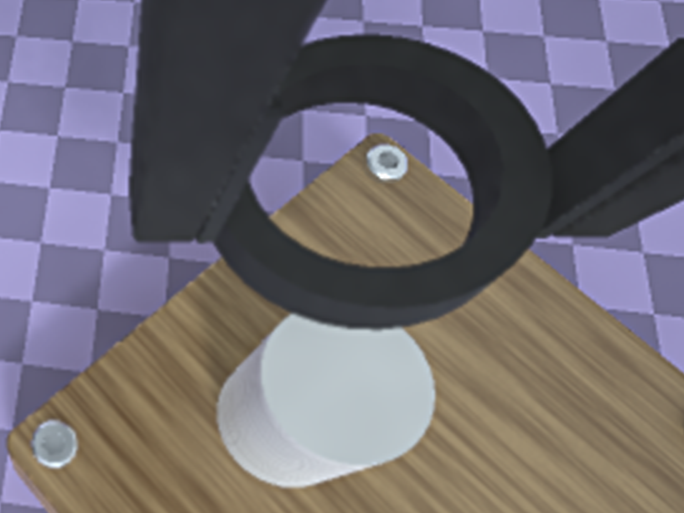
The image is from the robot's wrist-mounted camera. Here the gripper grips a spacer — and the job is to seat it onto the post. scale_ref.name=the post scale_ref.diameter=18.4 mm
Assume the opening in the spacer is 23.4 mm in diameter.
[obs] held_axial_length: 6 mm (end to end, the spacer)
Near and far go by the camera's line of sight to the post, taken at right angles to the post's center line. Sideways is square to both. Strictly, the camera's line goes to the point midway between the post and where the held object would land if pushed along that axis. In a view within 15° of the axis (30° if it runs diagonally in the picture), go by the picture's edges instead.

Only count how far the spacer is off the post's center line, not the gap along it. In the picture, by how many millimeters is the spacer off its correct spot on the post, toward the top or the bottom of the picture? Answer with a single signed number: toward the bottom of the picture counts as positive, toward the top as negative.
-14 mm
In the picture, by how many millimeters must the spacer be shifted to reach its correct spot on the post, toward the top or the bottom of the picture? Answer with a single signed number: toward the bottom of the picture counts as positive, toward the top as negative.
+14 mm
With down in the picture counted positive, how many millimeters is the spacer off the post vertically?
-14 mm
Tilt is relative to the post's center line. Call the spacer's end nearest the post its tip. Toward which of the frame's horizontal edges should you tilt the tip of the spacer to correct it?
Toward the top edge
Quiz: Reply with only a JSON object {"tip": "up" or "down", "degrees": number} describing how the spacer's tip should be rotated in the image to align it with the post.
{"tip": "up", "degrees": 5}
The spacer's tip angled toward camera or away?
away
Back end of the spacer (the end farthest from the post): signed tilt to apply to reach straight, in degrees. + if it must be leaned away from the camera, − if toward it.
4°
